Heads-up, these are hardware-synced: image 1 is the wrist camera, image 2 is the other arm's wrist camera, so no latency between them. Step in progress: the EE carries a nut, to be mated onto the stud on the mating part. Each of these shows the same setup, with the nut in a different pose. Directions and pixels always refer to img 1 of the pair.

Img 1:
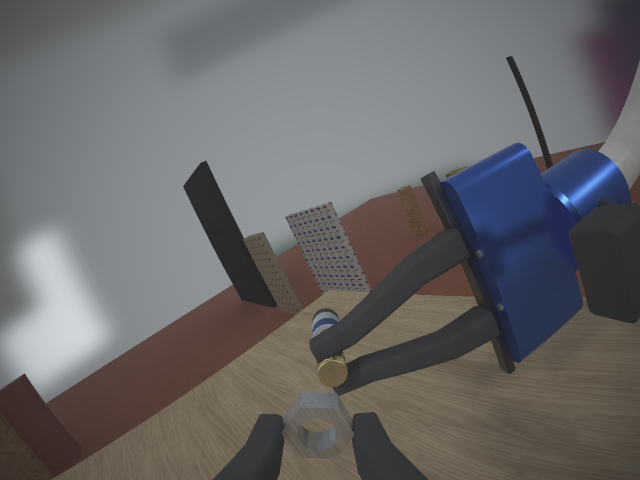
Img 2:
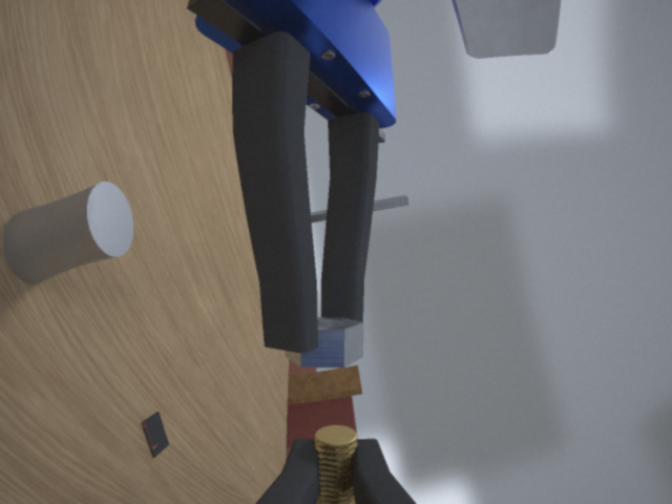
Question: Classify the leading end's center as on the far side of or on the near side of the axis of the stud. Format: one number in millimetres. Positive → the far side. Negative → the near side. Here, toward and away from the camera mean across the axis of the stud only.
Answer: 8.6
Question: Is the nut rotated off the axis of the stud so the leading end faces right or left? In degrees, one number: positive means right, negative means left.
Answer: 0.0
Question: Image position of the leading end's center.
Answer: (317, 417)
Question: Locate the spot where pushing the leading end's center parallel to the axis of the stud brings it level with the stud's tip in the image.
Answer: (317, 390)
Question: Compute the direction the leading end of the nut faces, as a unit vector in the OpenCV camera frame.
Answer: [-0.02, -0.01, 1.00]

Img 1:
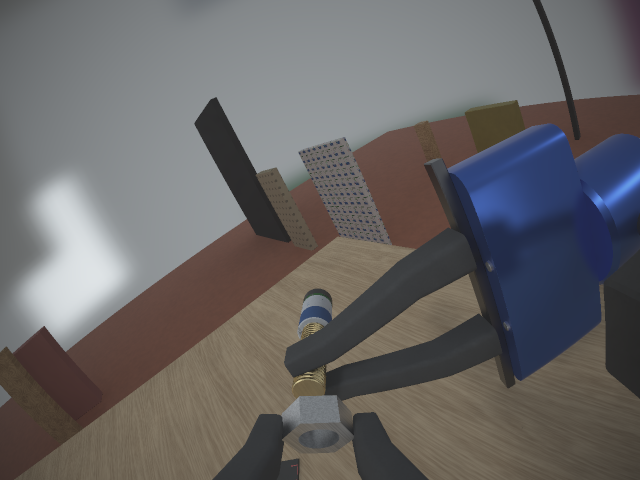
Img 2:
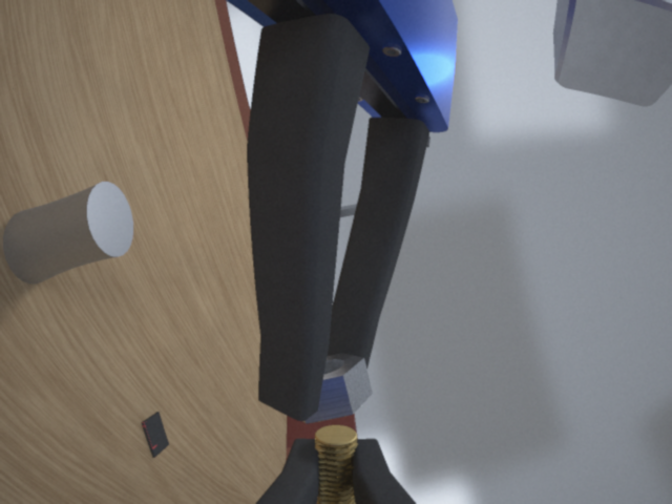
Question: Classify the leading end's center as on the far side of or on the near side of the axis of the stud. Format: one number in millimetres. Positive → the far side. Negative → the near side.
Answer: -0.5
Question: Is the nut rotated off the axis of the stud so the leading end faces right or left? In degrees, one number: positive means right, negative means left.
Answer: -6.9
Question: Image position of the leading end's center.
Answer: (316, 412)
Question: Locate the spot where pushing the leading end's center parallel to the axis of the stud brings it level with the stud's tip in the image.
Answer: (318, 391)
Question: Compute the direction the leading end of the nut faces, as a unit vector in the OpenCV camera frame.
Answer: [-0.07, -0.42, 0.91]

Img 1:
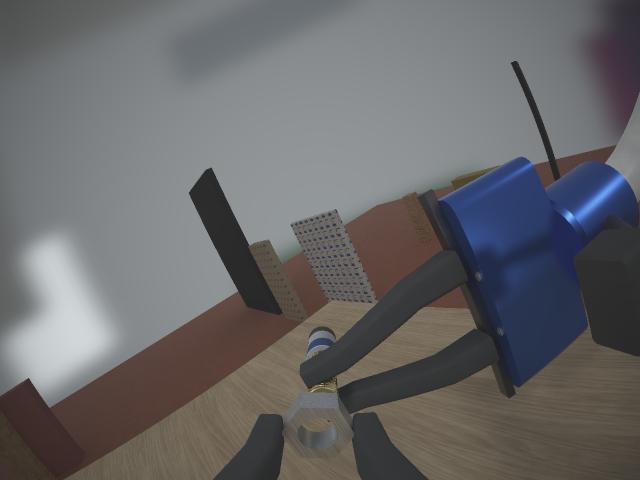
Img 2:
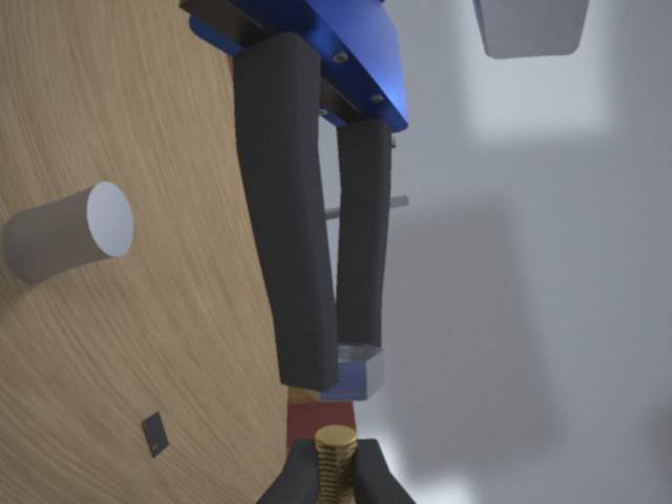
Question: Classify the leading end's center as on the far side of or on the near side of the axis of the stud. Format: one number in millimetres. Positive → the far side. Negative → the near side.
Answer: -1.5
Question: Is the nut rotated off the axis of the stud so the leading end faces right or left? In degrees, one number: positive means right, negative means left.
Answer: -1.1
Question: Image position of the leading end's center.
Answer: (317, 417)
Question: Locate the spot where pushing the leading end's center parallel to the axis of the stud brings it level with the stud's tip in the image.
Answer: (318, 398)
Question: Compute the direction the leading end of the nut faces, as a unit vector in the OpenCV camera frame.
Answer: [-0.02, -0.01, 1.00]

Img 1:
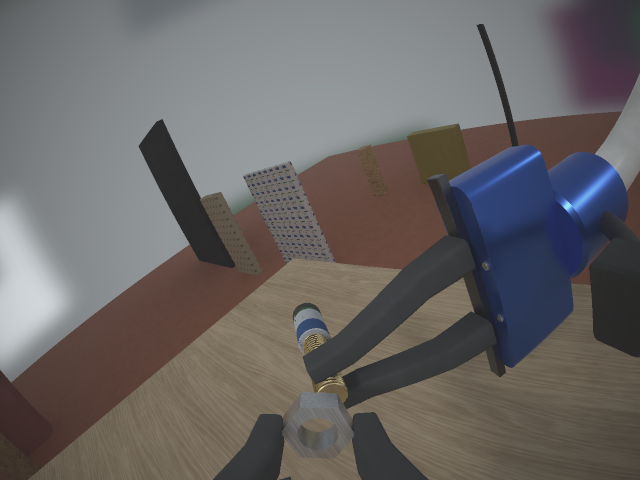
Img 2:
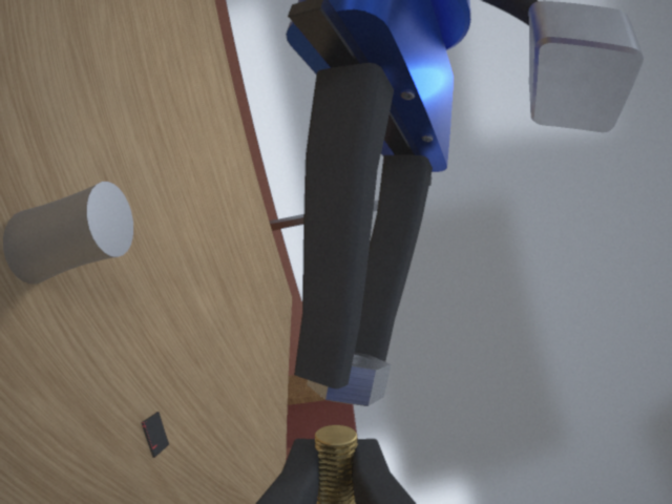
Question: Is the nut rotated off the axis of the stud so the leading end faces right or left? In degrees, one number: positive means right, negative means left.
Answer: 6.0
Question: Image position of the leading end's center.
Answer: (317, 417)
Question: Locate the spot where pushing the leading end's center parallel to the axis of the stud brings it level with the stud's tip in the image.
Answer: (313, 399)
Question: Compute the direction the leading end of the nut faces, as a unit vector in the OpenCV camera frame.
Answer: [-0.02, -0.01, 1.00]

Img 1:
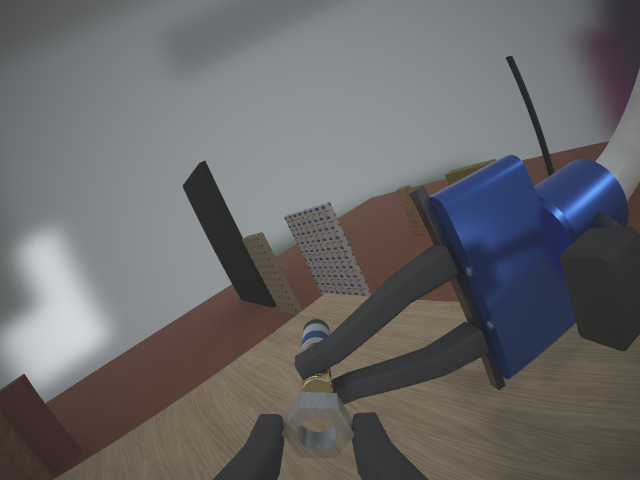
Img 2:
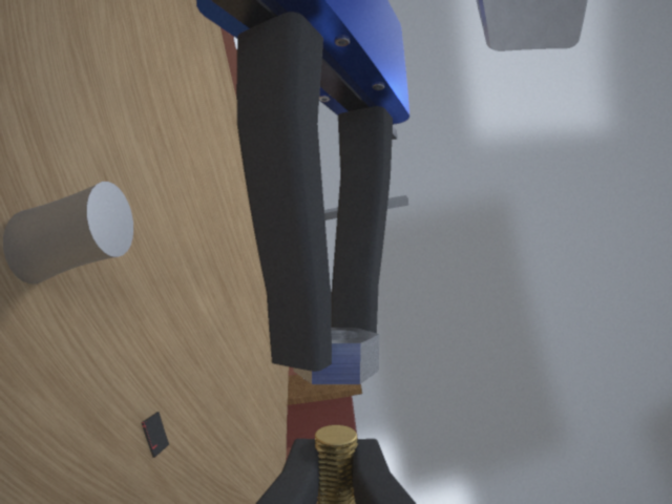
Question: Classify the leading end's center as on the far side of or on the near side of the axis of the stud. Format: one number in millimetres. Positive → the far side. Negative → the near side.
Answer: 0.0
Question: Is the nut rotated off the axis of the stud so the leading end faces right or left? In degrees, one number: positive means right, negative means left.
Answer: 0.0
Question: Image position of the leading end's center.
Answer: (317, 417)
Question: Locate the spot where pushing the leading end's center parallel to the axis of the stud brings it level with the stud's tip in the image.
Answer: (317, 391)
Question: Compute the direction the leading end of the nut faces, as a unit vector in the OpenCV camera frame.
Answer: [-0.02, -0.01, 1.00]

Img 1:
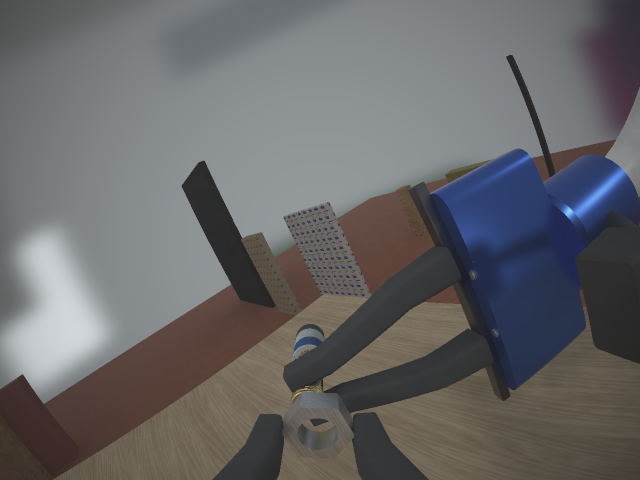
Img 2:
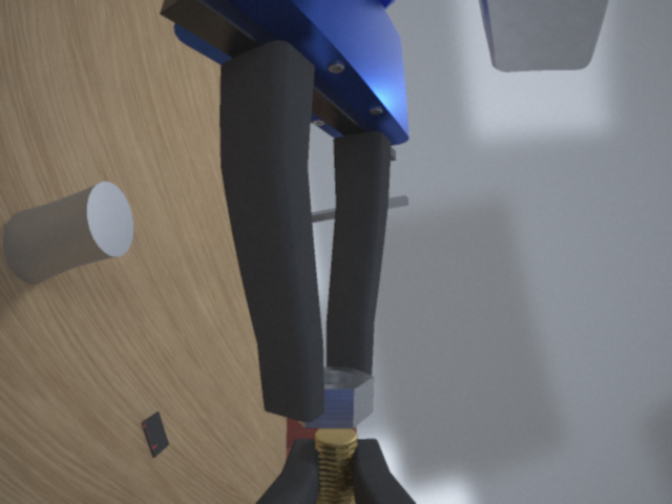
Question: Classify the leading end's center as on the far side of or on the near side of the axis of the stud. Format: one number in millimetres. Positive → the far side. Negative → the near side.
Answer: -0.3
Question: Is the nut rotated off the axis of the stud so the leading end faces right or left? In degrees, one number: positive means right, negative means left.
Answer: 2.4
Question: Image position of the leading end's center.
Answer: (318, 417)
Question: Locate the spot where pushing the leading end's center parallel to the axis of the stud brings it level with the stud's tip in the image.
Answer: (318, 404)
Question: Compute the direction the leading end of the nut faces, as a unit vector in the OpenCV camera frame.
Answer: [0.03, -0.02, 1.00]
